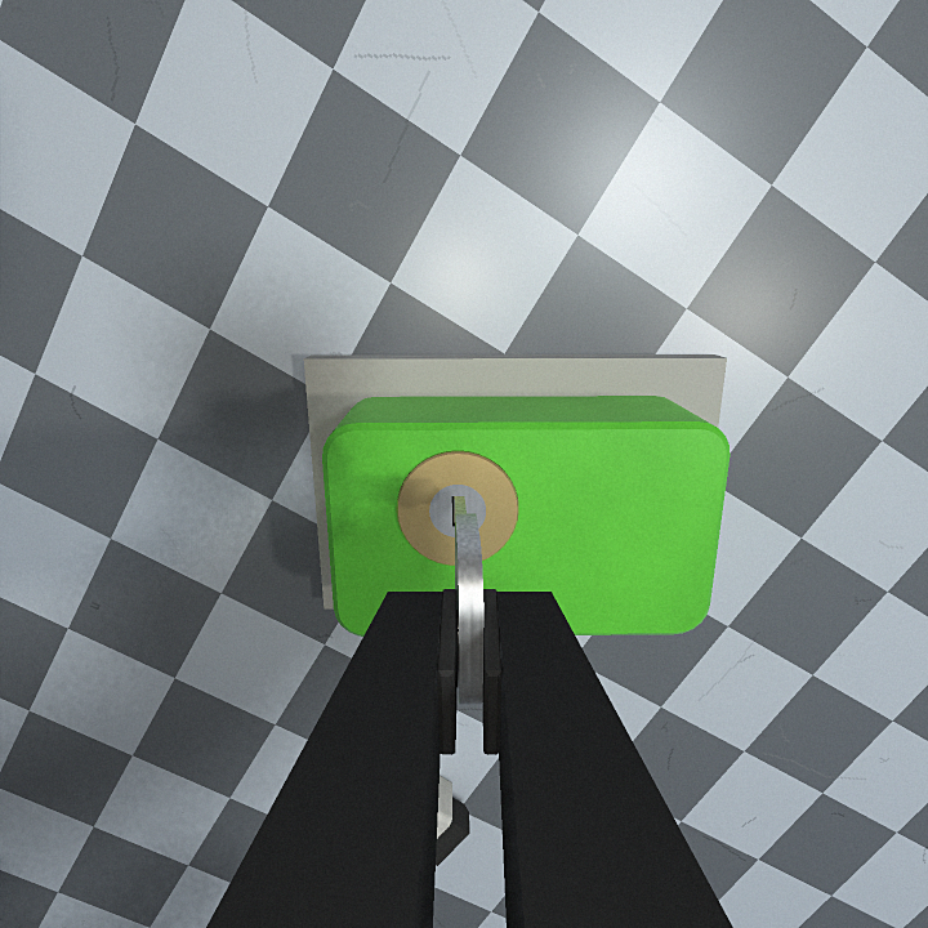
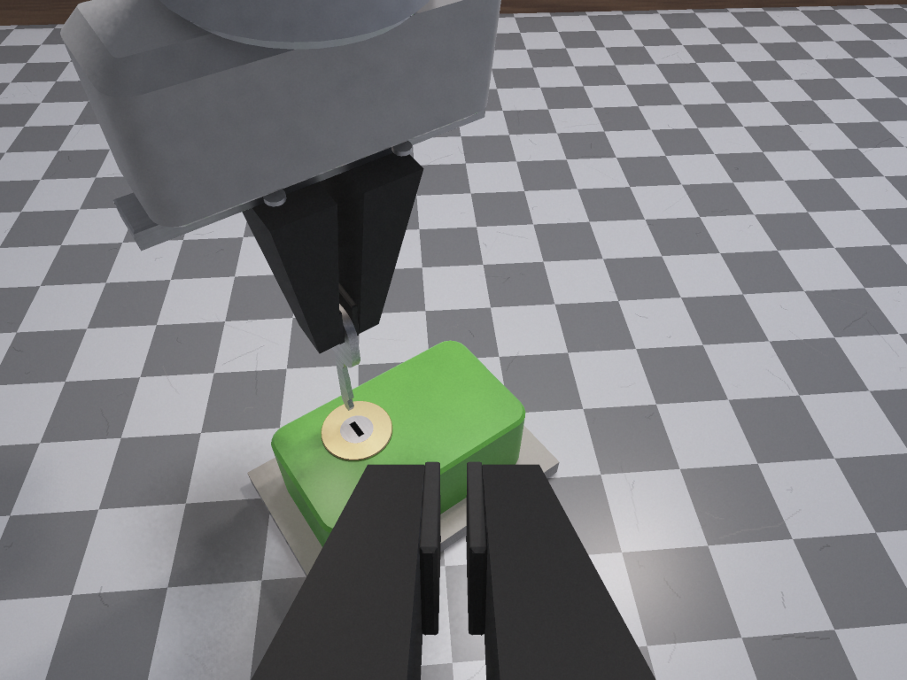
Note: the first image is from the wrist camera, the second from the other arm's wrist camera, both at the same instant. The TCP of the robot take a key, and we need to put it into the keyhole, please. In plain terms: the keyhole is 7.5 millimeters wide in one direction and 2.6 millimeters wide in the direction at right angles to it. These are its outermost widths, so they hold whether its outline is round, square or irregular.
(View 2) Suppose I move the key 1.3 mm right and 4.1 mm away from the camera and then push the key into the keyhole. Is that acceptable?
No. That move goes the wrong way. Tilt the key's back end 2 degrees toward the camera, pivoting on its tip. Shift the key 1.3 mm right and 4.1 mm toward the camera. Then push it straight in.

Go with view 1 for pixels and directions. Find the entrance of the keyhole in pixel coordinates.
(457, 511)

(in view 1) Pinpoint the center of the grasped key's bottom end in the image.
(459, 507)

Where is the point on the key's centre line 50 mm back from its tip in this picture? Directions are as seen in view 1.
(469, 630)

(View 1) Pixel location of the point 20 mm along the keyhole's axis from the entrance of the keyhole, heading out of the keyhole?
(457, 547)

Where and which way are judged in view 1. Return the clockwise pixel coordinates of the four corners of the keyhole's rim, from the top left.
(452, 495), (463, 495), (463, 526), (452, 526)

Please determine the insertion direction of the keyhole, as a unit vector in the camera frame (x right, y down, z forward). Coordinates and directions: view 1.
[-0.02, -0.30, 0.95]

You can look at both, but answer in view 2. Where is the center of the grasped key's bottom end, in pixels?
(349, 408)

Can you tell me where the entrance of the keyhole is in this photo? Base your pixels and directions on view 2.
(356, 429)

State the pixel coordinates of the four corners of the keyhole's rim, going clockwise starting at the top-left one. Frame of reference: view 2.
(349, 424), (354, 421), (364, 433), (358, 437)

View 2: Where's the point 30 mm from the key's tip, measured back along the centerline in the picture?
(341, 354)

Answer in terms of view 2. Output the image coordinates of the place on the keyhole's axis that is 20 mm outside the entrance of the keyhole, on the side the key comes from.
(351, 398)

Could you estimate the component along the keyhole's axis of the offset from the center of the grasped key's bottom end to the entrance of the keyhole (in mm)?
8.8 mm

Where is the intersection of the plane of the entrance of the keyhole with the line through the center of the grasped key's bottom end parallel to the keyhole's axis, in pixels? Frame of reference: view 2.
(352, 421)

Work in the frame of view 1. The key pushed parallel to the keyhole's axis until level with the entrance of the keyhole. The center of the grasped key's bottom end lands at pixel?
(459, 493)

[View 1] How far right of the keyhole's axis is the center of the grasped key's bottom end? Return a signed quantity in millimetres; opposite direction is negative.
0.3

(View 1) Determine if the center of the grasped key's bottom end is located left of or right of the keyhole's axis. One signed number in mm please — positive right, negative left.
0.3
